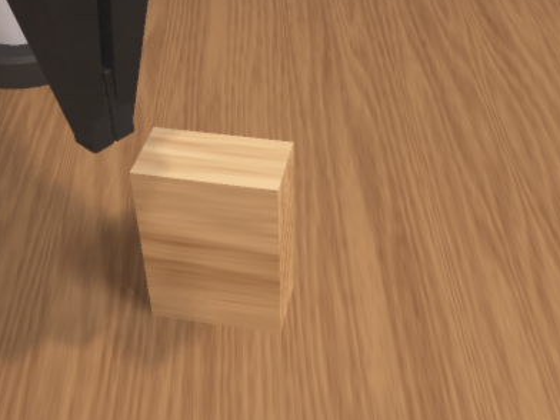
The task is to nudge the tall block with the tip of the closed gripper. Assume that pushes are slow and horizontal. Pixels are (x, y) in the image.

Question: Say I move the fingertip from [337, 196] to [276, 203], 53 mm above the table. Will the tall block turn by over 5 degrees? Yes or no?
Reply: No
